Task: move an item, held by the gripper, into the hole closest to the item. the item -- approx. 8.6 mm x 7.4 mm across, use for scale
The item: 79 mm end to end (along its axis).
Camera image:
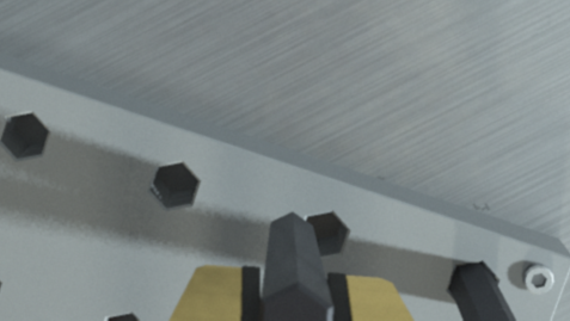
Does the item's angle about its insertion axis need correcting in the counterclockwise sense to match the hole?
No.

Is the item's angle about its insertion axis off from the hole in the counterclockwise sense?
Yes.

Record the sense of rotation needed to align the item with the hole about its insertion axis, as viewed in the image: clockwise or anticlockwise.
clockwise

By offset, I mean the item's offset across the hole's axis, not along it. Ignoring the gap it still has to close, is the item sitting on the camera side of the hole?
Yes

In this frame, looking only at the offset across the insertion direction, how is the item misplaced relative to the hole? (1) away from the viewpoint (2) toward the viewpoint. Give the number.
2

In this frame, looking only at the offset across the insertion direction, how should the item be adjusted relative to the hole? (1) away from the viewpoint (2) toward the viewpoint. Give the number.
1

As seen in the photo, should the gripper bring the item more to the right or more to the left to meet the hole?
It should bring it more to the right.

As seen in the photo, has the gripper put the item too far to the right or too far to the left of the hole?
It has put it too far to the left.

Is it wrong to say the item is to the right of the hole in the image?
Yes

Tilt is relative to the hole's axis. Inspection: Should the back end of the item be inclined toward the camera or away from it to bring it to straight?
The back end should be inclined 13° away from the camera.

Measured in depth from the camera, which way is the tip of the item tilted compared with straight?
Away from the camera

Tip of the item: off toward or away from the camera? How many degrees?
Away, 13°
